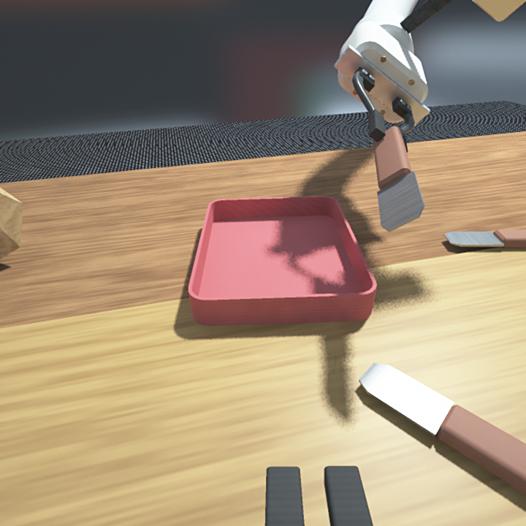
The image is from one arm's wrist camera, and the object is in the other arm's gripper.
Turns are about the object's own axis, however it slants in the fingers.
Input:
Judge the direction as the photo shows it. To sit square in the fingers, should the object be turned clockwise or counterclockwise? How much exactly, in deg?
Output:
16° counterclockwise
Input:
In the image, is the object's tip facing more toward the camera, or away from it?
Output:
Toward
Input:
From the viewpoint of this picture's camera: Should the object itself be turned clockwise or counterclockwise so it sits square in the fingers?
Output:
Counterclockwise
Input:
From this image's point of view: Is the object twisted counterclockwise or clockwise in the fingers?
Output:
Clockwise
